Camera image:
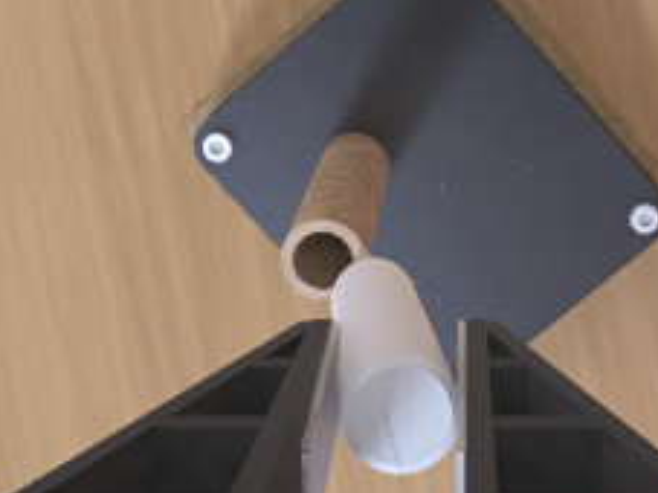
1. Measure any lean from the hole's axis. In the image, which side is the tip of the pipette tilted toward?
Left
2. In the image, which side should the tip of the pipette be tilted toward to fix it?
Right
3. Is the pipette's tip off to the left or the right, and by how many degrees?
The left, 3°
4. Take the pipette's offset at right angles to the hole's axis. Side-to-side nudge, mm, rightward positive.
-5.9 mm
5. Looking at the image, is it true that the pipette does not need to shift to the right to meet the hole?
Yes
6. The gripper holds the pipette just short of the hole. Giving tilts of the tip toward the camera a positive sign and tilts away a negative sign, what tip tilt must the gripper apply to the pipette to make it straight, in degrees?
+13°
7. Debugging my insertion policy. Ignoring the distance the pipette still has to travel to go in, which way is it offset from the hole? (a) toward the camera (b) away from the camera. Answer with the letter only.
a
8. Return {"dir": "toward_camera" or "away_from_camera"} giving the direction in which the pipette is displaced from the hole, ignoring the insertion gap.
{"dir": "toward_camera"}
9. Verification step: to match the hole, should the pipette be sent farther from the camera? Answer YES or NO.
YES
